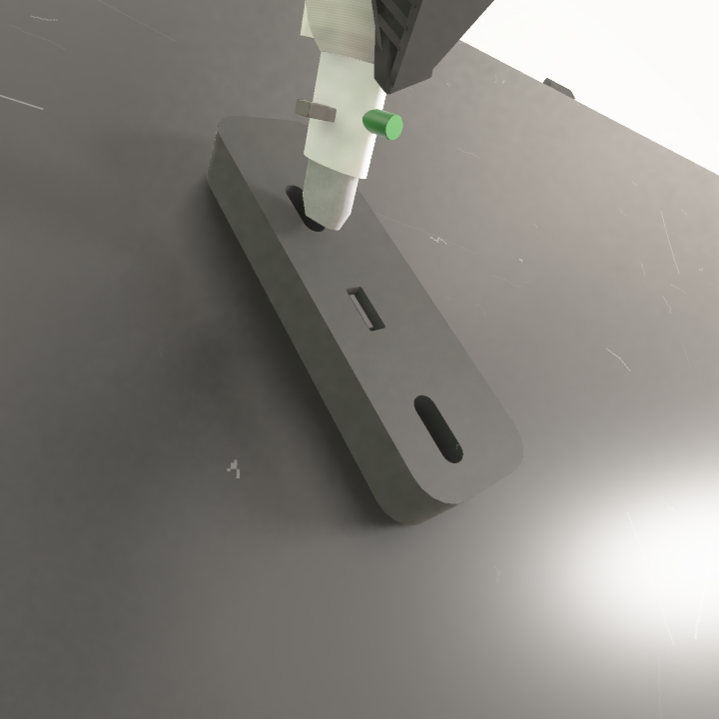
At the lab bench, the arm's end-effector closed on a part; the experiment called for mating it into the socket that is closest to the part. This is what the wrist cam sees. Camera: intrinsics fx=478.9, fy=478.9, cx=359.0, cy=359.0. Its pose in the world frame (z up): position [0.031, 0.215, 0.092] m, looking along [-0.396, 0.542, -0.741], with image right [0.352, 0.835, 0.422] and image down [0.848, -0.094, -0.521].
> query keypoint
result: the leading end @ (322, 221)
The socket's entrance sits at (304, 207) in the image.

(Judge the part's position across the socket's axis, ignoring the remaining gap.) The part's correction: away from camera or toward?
Away from the camera.
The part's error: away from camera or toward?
Toward the camera.
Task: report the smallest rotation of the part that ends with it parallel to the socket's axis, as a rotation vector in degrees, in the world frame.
[1, 26, 0]
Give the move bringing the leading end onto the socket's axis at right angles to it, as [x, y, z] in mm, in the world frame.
[-8.0, -0.8, 0.0]
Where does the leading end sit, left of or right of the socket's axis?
Right
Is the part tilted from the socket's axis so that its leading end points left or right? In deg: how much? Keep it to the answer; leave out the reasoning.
Right, 14°
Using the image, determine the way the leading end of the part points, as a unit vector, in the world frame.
[0.44, -0.01, -0.90]
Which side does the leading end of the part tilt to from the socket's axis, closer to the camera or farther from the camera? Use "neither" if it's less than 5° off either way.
Closer
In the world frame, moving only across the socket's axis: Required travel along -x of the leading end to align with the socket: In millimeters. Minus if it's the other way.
8.0
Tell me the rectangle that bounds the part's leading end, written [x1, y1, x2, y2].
[305, 213, 339, 229]
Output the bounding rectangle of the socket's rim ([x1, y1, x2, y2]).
[285, 185, 324, 231]
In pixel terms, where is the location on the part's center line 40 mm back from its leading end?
(361, 27)
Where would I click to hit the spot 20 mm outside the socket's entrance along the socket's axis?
(335, 140)
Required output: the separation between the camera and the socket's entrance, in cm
12.8 cm
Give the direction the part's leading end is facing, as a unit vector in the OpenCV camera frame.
[-0.24, 0.84, 0.48]
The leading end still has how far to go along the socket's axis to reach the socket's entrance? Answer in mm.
3.3 mm
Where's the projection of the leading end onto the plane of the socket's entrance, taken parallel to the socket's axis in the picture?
(317, 231)
